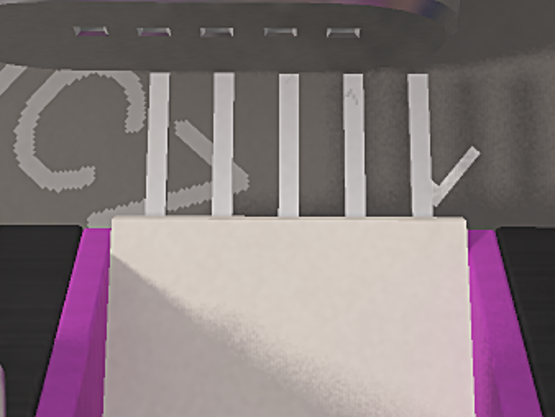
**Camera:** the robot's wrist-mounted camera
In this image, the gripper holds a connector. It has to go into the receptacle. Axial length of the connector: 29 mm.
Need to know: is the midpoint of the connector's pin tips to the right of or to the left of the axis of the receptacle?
right
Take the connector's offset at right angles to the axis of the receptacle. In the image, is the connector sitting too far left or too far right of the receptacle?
Right
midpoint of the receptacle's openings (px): (217, 32)
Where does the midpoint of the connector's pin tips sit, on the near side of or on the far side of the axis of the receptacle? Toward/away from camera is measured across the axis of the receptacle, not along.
near side
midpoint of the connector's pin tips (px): (288, 75)
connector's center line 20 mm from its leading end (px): (288, 341)
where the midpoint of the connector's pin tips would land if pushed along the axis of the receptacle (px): (288, 30)
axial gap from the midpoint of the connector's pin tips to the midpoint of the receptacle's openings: 3.7 mm
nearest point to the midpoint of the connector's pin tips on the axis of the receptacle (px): (216, 77)
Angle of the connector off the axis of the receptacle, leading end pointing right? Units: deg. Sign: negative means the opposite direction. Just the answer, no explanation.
0.0
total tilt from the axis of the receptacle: 0.0°
